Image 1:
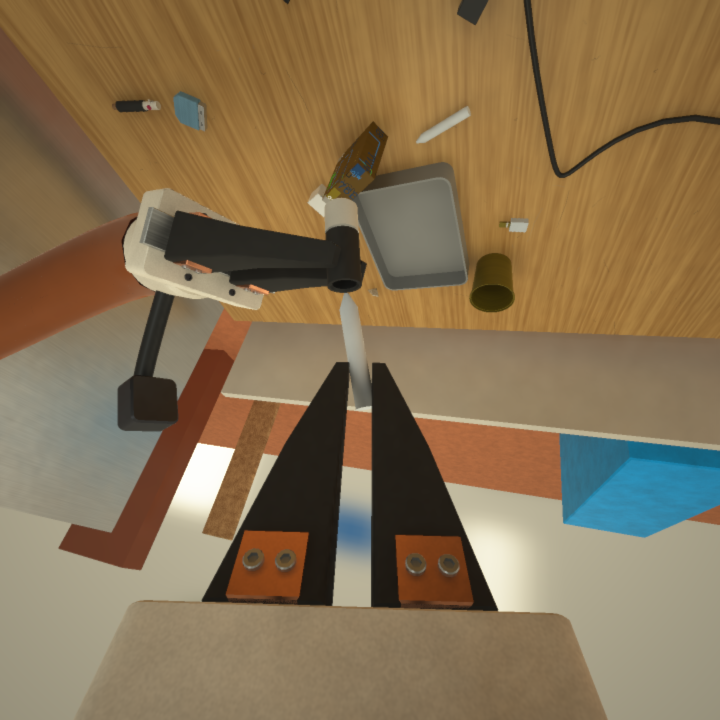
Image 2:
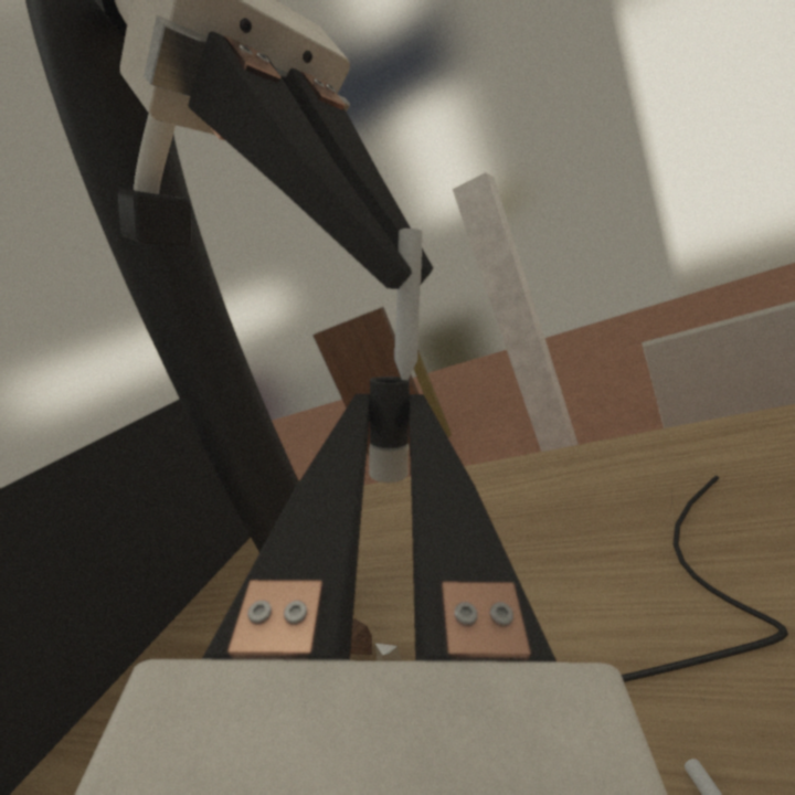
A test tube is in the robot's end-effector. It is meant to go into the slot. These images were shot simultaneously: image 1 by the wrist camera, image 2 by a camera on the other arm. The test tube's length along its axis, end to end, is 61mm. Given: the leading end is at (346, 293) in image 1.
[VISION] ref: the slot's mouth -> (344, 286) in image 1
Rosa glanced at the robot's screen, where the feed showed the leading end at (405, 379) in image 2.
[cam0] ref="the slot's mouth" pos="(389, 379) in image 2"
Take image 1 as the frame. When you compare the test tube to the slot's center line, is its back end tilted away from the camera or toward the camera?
toward

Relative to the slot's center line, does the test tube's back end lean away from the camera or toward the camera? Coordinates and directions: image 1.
toward

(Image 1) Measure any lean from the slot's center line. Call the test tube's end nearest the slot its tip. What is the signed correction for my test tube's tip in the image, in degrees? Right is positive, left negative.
6°

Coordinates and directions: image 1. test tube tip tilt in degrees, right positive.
-6

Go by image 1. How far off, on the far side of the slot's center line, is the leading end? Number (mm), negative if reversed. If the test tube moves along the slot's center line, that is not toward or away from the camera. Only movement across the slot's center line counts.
+7.9

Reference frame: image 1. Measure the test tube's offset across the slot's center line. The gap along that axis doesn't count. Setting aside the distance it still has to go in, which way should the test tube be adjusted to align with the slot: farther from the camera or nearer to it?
Nearer
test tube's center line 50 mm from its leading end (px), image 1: (361, 386)
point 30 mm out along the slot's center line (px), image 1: (347, 343)
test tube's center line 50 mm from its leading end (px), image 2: (409, 259)
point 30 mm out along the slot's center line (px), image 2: (390, 309)
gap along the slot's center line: 0.9 mm
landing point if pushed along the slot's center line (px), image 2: (405, 381)
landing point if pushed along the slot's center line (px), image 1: (346, 292)

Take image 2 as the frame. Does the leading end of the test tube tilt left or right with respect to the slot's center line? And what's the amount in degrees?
left, 1 degree
